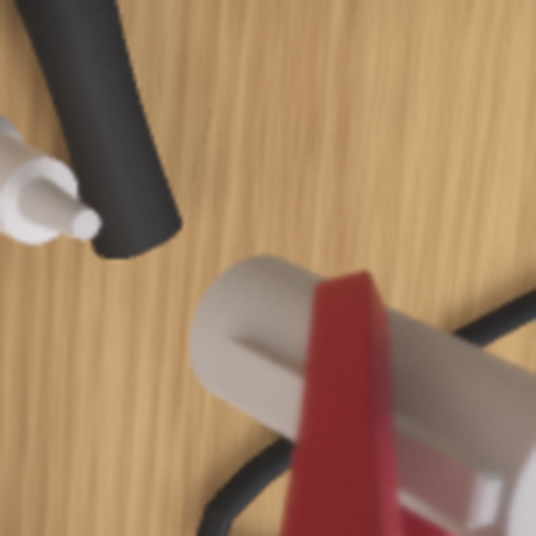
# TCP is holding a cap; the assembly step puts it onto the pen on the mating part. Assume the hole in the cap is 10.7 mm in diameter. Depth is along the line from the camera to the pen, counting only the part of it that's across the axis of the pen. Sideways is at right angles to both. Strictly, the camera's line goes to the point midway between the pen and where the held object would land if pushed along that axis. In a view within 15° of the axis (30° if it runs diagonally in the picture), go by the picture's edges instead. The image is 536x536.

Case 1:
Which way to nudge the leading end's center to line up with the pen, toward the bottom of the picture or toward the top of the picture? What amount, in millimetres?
1 mm up
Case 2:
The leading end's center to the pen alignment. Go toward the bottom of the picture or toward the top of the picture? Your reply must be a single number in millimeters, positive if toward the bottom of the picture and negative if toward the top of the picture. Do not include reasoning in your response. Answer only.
-1
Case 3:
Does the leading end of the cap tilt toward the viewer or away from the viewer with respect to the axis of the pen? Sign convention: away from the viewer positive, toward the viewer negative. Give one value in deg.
0
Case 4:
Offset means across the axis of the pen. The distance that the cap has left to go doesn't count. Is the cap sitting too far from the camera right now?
No
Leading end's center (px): (249, 326)
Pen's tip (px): (86, 225)
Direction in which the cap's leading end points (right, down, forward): [-0.66, -0.29, 0.70]
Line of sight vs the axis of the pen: 35 degrees
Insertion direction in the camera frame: [-0.65, -0.29, 0.70]
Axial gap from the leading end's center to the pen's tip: 29 mm
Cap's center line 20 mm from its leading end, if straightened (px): (403, 406)
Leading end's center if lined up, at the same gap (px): (262, 315)
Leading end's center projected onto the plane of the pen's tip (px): (74, 234)
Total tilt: 0 degrees
